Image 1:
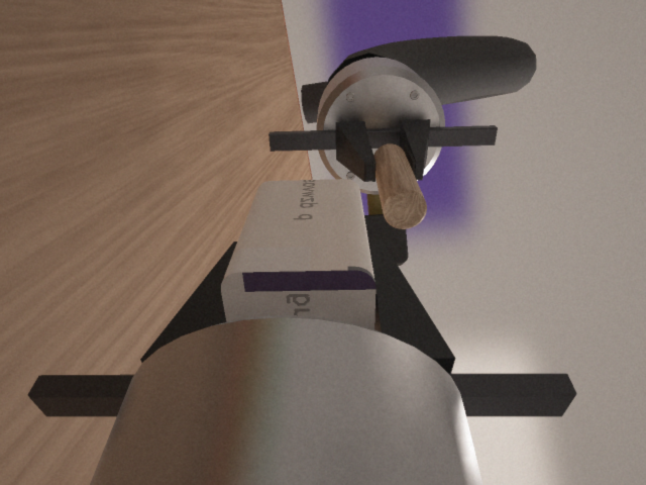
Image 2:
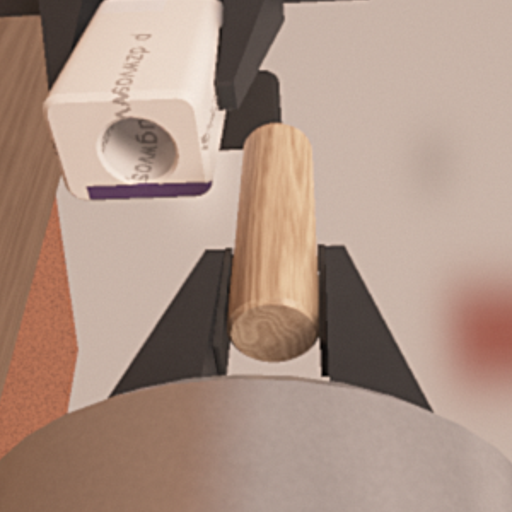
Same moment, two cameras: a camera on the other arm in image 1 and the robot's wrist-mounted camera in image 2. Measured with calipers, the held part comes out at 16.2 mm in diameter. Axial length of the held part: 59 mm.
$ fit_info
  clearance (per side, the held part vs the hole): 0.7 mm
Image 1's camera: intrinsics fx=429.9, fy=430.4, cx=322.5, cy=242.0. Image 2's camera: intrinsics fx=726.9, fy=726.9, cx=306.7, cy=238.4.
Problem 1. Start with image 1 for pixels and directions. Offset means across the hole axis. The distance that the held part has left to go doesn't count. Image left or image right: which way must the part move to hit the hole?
Image left
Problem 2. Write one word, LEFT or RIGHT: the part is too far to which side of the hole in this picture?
RIGHT
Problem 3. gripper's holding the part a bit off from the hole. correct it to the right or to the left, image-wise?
to the left
